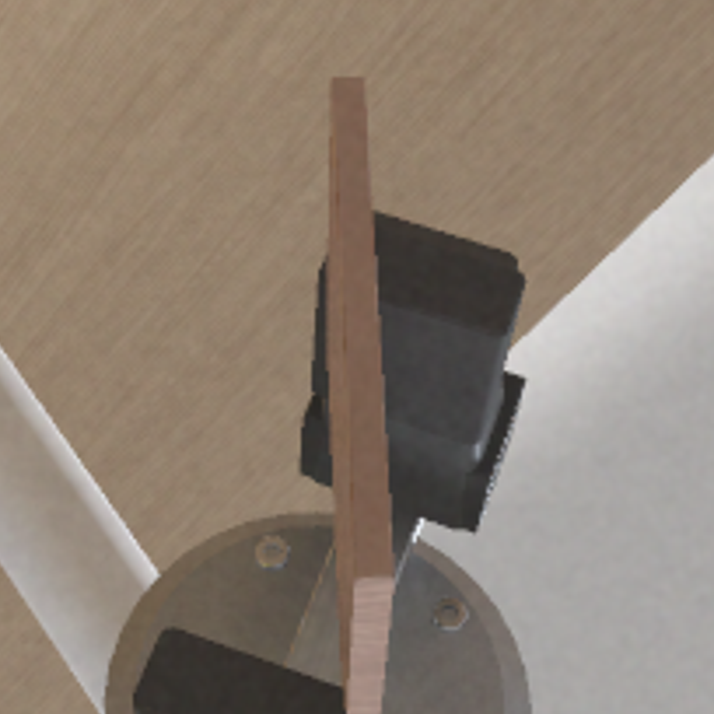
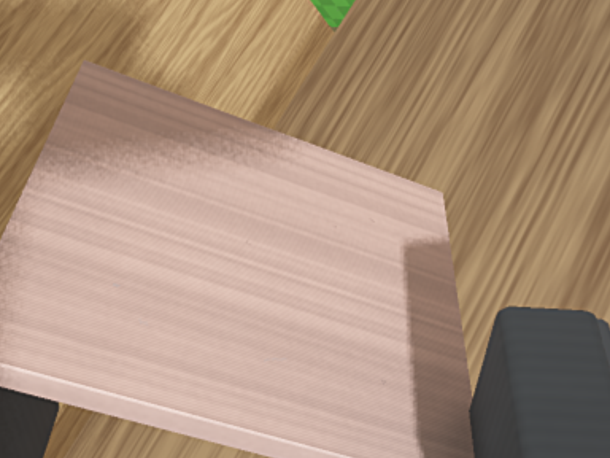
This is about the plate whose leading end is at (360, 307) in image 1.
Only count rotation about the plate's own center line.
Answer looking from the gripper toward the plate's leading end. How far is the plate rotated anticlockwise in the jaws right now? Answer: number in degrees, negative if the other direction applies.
-22

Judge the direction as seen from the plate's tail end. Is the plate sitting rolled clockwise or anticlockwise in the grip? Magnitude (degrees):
22° clockwise

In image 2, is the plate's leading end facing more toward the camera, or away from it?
away

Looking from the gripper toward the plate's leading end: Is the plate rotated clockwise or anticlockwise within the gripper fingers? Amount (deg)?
22° clockwise

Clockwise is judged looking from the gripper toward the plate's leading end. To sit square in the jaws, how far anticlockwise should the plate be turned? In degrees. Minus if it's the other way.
22
